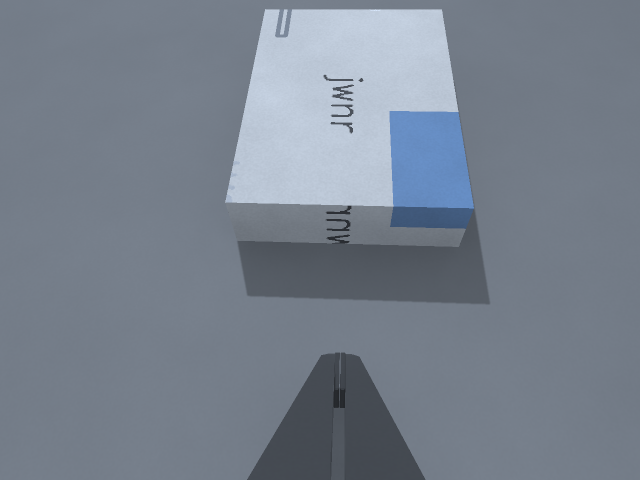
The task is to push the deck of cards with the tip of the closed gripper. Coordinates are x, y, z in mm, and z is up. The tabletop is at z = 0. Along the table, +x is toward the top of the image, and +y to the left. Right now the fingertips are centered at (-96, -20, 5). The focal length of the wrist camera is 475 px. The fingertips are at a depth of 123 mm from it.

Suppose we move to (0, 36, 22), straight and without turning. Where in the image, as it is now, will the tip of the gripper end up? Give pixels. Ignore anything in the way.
(172, 75)

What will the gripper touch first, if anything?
The deck of cards

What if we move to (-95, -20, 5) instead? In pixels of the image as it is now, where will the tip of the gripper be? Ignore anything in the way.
(340, 357)

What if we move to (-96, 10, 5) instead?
(224, 362)

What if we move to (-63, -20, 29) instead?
(337, 204)

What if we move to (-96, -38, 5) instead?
(410, 359)

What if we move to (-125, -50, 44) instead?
(539, 457)
